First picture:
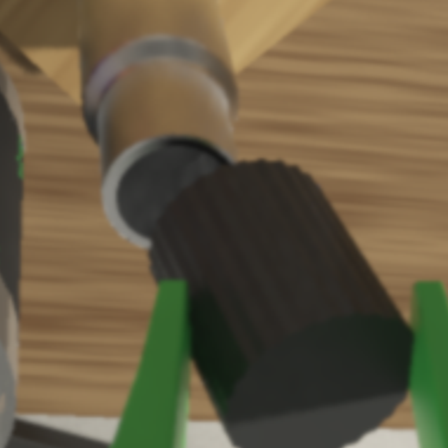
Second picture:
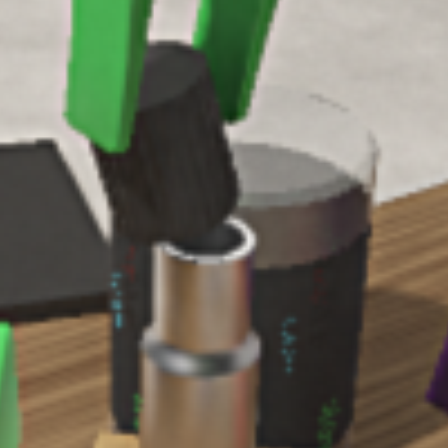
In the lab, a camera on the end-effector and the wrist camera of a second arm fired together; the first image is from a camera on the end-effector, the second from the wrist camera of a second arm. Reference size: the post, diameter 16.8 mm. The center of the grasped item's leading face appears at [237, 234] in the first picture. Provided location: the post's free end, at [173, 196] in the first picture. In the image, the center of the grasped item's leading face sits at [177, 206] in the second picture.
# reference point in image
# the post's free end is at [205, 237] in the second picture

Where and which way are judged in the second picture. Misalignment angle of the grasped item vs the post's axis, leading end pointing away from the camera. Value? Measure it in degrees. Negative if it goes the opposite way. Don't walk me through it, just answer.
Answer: 5
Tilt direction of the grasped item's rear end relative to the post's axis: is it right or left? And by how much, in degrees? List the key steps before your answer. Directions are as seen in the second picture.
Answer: Leading end at [177, 206]
20 mm back along its center line: [148, 102]
If it were straight, that would be at [180, 95]
The difference has a component of 32.0 px left
At about 6.33 px/mm, that's 32.0 / 6.33 = 5.1 mm
Its rear end leans asin(5.1 / 20) = 15° that way, so its leading end points right
So: left, 15°
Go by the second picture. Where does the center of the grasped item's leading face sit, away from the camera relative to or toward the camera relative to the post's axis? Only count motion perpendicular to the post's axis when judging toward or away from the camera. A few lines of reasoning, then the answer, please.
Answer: The second picture: leading end at [177, 206], post at [205, 237]
The first picture: leading end at [237, 234], post at [173, 196]
Let g be the gap along the axis, d the offset away from the second picture's camera, and s the offset to the right in the second picture
s ≈ -4.9 mm
In the second picture it looks 4.9 mm out along the axis: 0.87 g + 0.5 d = 4.9
In the first picture it looks 6.6 mm across the axis (right is positive): -0.76 d - 0.65 s = 6.6
Solving: g = 8.2 mm, d = -4.5 mm
So: toward
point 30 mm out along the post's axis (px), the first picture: [197, 362]
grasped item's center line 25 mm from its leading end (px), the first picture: [324, 391]
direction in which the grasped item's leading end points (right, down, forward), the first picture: [-0.36, -0.61, 0.71]
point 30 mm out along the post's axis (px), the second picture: [211, 74]
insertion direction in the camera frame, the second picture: [-0.03, 0.87, 0.48]
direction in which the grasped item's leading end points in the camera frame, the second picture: [0.22, 0.81, 0.54]
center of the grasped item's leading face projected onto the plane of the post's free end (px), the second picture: [175, 249]
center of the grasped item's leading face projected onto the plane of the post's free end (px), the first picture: [229, 194]
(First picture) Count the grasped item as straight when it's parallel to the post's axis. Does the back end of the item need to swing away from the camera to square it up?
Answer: No
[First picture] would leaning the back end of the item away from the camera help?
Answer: no
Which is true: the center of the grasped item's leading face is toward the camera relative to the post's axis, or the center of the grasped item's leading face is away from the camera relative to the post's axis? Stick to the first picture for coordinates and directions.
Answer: away
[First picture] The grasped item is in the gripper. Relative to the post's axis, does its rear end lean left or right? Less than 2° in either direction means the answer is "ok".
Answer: right
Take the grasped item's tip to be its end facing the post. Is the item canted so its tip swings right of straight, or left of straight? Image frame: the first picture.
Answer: Left
